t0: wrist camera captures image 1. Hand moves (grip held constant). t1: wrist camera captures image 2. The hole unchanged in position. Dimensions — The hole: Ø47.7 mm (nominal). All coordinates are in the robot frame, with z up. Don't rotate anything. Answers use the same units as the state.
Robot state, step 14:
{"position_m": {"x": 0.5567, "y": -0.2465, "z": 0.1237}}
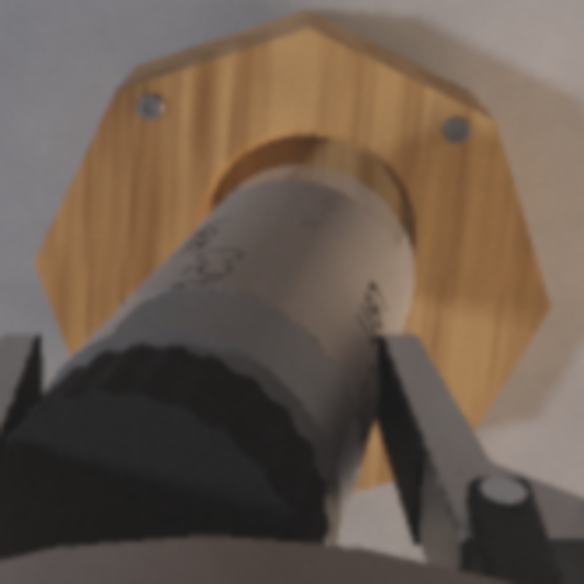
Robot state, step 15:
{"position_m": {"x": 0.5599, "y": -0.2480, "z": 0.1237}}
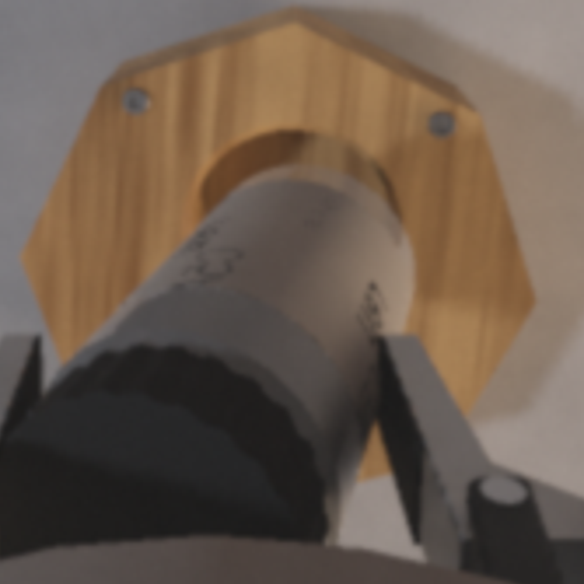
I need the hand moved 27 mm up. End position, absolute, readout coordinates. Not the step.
{"x": 0.5599, "y": -0.2480, "z": 0.1507}

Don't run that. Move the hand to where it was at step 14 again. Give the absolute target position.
{"x": 0.5567, "y": -0.2465, "z": 0.1237}
